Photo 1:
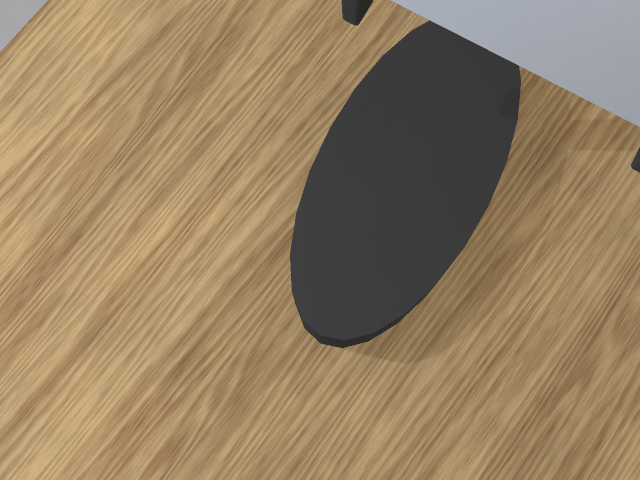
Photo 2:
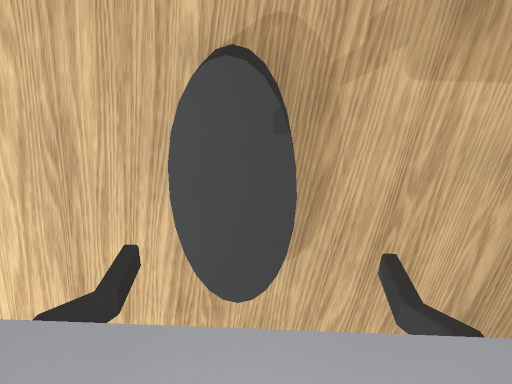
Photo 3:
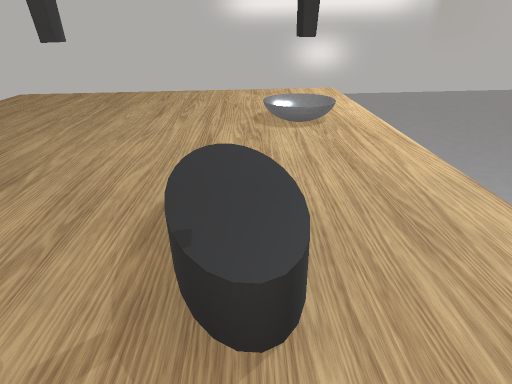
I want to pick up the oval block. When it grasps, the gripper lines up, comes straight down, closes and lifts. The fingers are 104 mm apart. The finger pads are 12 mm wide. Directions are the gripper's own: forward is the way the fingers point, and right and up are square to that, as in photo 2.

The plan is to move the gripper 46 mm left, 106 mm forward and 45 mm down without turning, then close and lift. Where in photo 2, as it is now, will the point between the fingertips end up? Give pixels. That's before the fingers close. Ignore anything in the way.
[195, 218]

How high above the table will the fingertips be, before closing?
14 mm

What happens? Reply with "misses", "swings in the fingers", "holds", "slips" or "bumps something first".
bumps something first

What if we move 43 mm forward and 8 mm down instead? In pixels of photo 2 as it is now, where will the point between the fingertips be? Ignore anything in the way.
[261, 223]

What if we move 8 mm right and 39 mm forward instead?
[276, 215]
